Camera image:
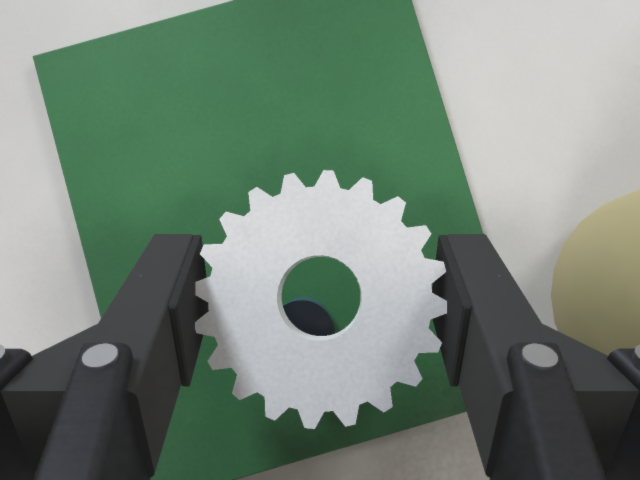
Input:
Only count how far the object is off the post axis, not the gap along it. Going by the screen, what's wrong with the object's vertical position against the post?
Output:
It's high
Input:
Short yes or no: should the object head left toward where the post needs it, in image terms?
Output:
Yes
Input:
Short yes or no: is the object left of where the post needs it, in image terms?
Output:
No
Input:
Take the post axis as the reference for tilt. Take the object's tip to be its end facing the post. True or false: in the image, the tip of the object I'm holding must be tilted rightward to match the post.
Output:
False
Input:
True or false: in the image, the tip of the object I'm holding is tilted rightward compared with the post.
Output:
True
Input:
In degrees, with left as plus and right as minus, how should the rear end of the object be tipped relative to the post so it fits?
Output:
-2°
